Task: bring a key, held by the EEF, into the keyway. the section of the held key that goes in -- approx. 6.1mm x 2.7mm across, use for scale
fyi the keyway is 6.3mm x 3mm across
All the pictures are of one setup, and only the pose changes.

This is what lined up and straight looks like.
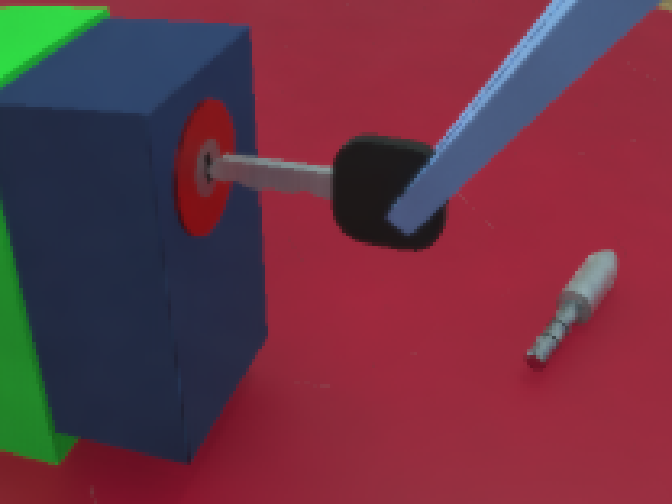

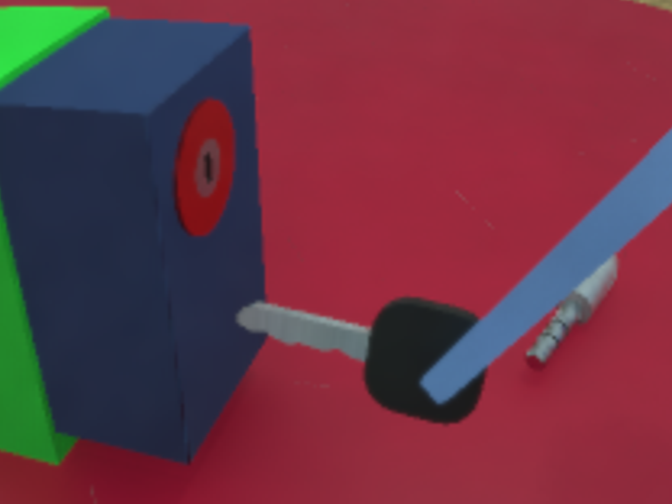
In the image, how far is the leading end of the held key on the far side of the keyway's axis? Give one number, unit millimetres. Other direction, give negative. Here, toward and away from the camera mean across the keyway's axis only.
-7.2

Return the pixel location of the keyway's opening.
(208, 168)

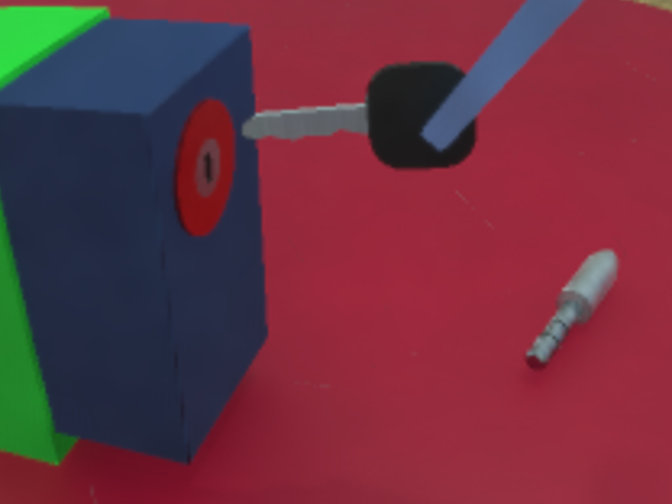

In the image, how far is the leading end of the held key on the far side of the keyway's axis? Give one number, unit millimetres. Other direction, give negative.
8.2

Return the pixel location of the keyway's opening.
(208, 168)

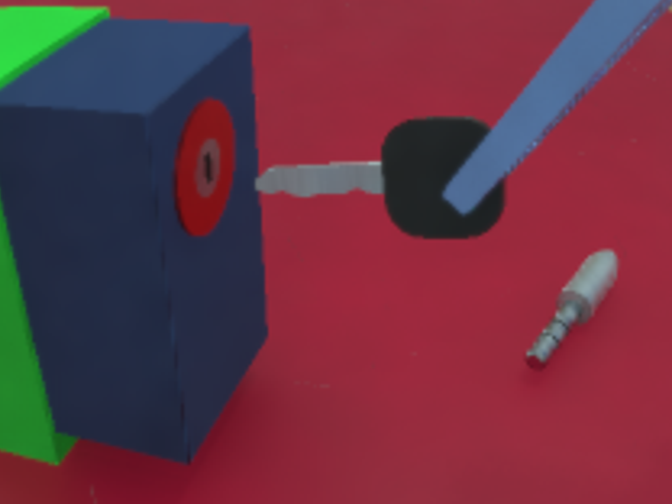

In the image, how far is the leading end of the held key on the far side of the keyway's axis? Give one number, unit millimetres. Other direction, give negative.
-2.4

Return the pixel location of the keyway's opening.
(208, 168)

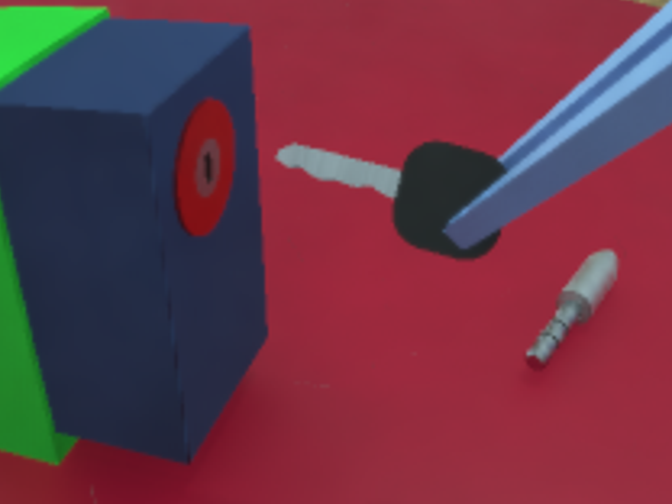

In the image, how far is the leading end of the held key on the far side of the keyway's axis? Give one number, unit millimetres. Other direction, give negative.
9.7

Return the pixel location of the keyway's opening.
(208, 168)

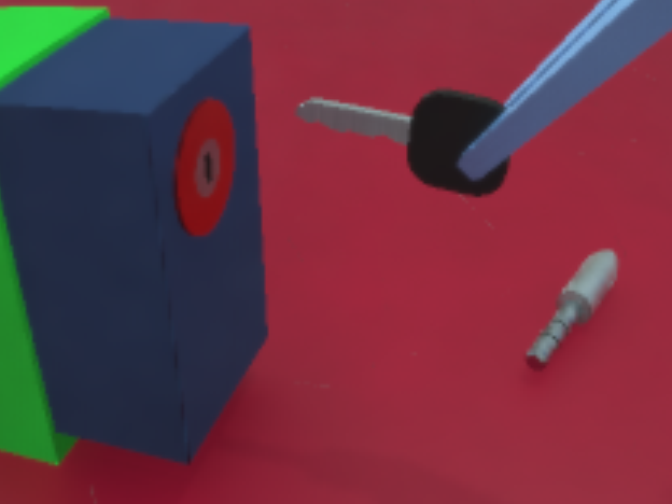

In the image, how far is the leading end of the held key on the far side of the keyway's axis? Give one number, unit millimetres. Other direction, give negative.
25.8

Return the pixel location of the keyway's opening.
(208, 168)

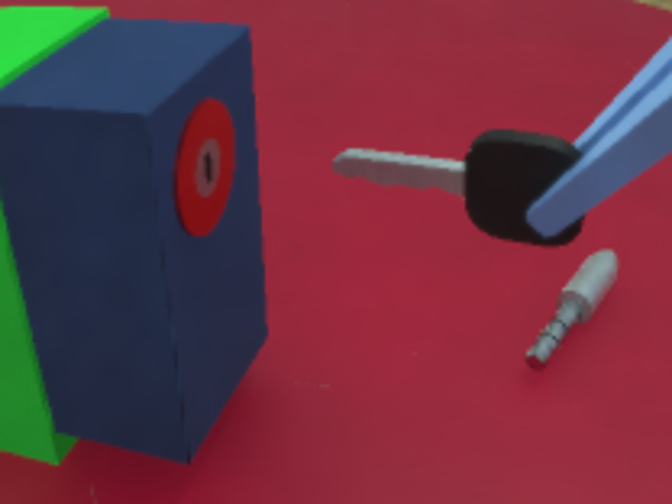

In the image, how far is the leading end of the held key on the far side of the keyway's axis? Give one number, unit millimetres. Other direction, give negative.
-2.1

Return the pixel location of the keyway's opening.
(208, 168)

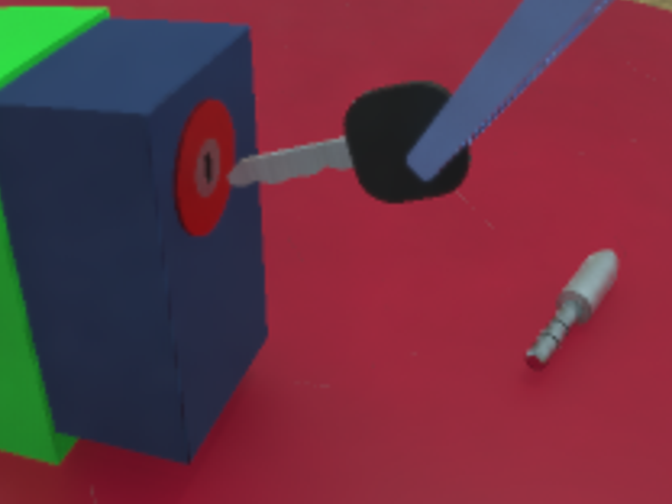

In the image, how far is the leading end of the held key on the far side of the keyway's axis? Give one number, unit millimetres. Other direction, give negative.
0.6

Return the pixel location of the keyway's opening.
(208, 168)
